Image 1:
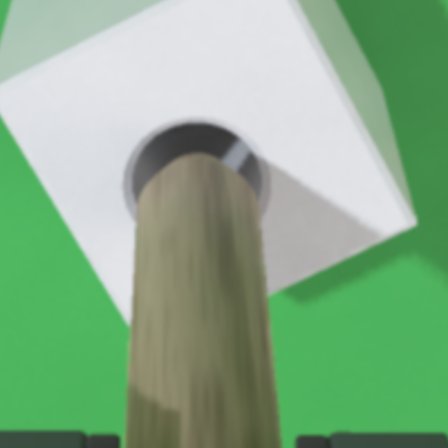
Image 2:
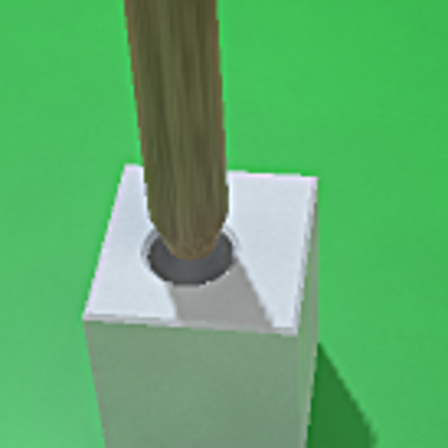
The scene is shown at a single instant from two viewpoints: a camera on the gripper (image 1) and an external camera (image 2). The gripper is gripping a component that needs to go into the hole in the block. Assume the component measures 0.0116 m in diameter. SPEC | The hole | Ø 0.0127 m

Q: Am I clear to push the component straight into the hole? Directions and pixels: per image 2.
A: Yes. It's lined up and straight, so slide it straight in.
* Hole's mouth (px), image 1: (196, 186)
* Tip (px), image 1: (197, 187)
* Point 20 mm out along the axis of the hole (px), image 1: (197, 276)
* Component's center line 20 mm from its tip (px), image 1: (199, 279)
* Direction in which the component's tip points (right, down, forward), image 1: [-0.02, -0.34, 0.94]
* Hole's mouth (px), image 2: (190, 250)
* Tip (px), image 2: (191, 242)
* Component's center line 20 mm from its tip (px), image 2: (182, 140)
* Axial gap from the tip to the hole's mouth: 1 mm
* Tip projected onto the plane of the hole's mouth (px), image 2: (192, 248)
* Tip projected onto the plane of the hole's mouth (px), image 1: (197, 182)
